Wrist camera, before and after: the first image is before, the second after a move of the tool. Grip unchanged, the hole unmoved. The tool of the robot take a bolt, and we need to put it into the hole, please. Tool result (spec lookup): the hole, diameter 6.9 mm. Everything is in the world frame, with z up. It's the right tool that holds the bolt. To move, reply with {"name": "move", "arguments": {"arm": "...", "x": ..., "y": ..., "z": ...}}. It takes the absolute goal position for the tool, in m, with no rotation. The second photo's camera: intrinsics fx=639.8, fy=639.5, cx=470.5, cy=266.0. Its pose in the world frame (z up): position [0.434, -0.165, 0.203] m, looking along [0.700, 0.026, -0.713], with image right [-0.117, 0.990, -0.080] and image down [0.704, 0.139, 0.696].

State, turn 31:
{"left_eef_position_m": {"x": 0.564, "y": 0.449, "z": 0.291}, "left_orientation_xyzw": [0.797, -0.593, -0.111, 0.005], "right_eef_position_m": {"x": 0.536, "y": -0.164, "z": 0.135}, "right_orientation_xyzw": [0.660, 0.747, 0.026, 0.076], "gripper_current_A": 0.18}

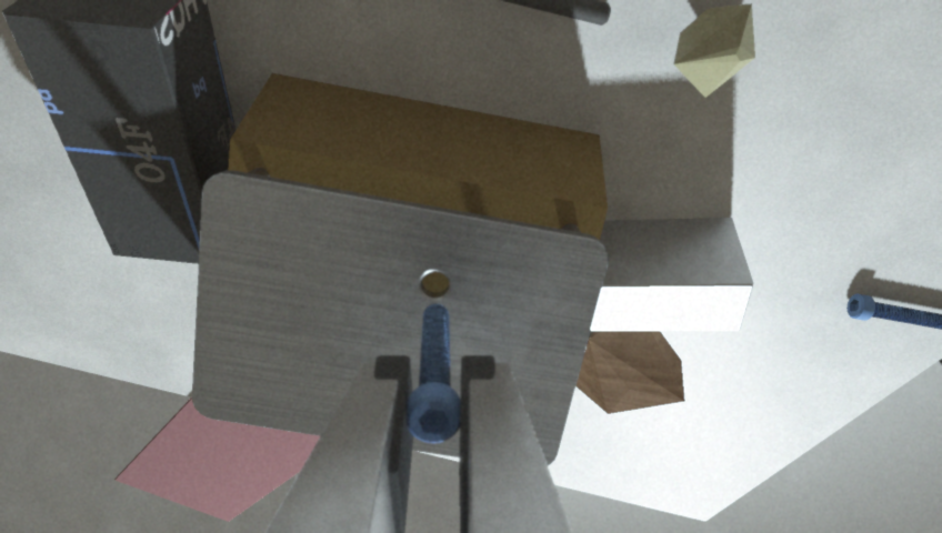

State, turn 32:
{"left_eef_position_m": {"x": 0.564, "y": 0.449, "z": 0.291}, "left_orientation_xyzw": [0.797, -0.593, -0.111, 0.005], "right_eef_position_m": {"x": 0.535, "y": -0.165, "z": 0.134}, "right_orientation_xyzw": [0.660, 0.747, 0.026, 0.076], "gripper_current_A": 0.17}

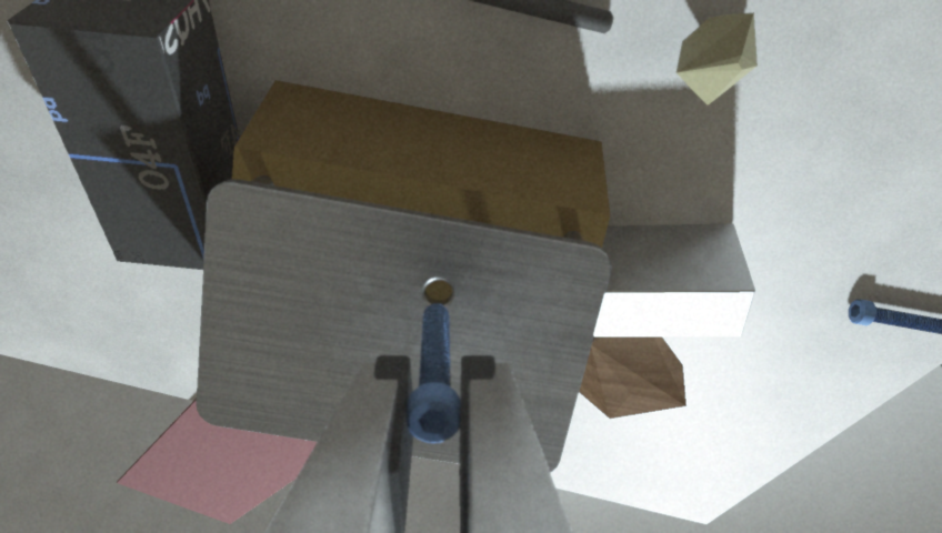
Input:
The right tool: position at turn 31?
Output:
{"x": 0.536, "y": -0.164, "z": 0.135}
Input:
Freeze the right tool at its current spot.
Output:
{"name": "move", "arguments": {"arm": "right", "x": 0.535, "y": -0.165, "z": 0.134}}
